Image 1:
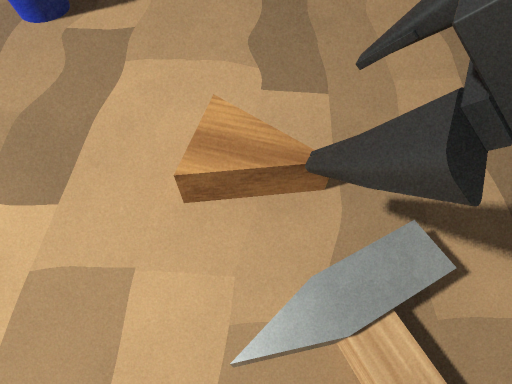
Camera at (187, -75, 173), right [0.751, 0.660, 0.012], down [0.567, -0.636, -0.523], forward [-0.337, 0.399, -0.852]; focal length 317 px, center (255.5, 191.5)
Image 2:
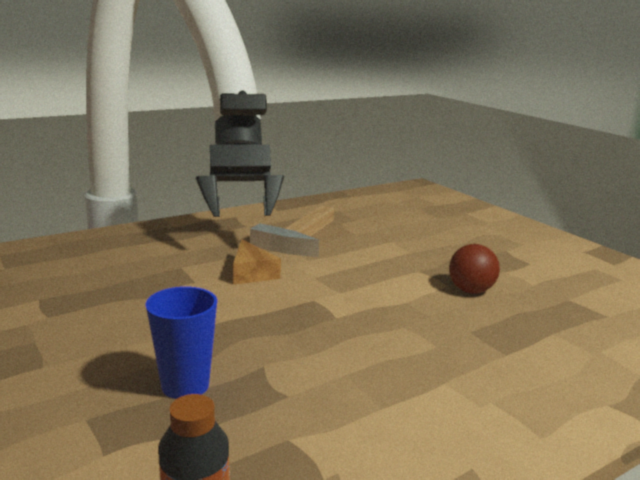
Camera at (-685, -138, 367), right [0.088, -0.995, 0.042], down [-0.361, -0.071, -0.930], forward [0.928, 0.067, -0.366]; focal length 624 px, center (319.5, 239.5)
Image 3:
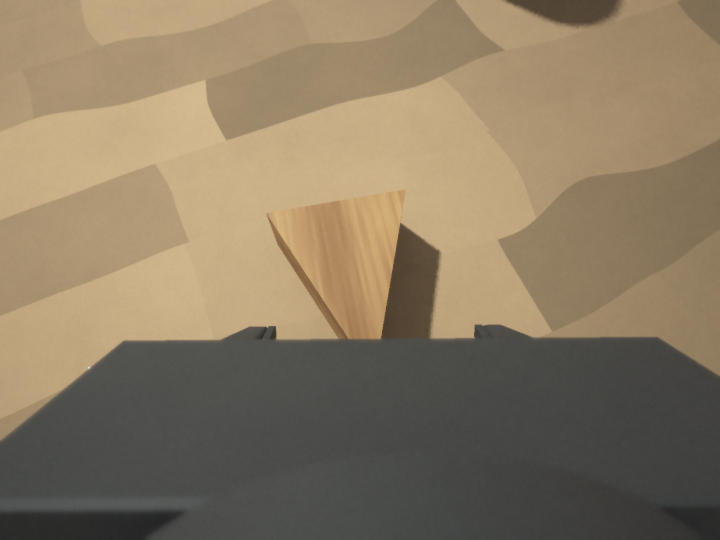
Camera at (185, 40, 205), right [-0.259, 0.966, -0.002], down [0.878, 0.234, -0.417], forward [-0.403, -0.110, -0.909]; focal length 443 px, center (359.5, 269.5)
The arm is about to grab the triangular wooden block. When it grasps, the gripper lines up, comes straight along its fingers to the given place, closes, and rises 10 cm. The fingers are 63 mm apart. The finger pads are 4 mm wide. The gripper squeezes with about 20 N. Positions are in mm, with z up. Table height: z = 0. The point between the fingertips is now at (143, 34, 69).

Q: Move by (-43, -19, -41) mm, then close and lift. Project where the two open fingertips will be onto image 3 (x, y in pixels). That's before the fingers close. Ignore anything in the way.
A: (283, 258) and (424, 257)

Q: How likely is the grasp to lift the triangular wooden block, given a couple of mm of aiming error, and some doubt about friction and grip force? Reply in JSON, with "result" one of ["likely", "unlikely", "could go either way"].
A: {"result": "likely"}
